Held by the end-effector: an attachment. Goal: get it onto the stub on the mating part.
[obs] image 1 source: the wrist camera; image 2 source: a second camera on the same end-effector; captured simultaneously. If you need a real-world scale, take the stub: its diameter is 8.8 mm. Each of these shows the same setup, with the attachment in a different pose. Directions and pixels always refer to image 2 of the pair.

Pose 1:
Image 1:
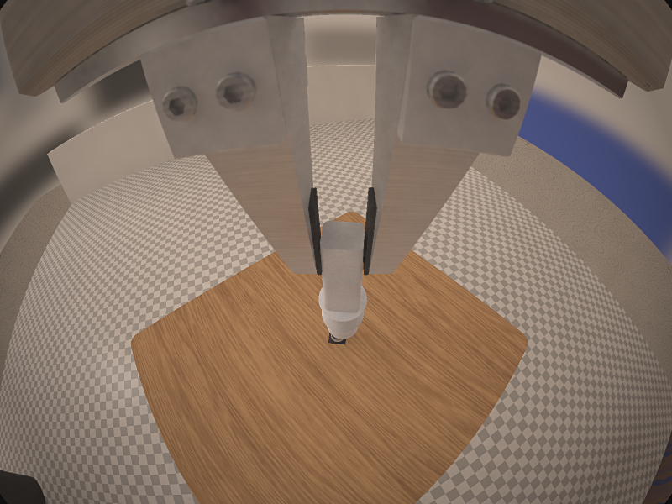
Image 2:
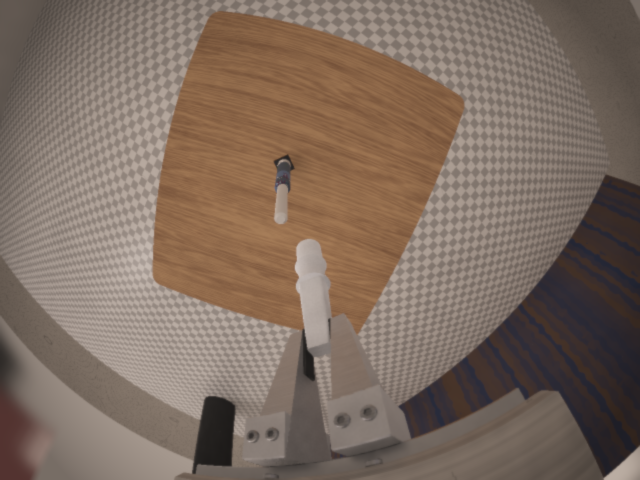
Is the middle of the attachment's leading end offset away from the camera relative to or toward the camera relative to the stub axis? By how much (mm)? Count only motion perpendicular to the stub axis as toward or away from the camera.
21.3 mm away
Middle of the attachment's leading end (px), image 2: (308, 249)
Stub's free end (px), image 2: (280, 219)
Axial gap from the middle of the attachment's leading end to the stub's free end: 4.5 mm

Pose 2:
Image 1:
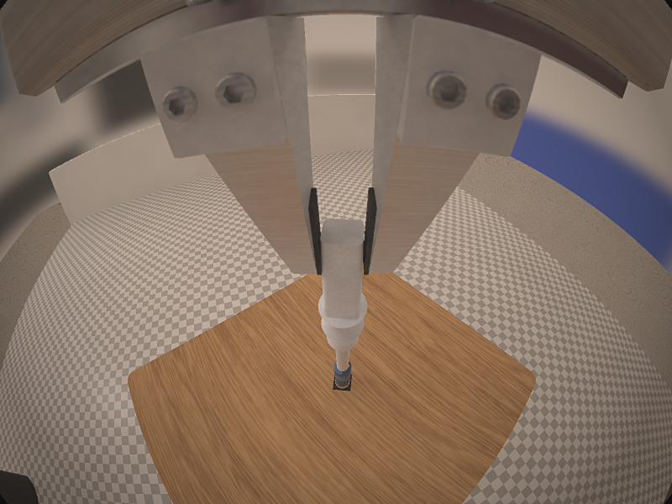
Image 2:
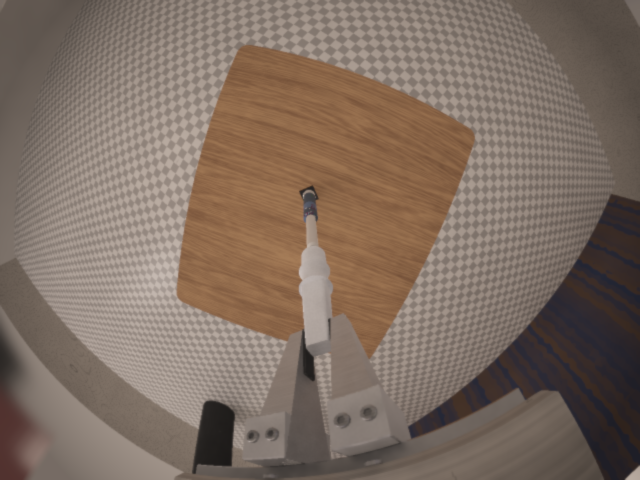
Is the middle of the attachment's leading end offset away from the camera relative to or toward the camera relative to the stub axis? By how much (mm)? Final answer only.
0.0 mm
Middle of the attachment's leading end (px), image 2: (313, 256)
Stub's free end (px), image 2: (312, 248)
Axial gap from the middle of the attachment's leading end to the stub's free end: 11.1 mm
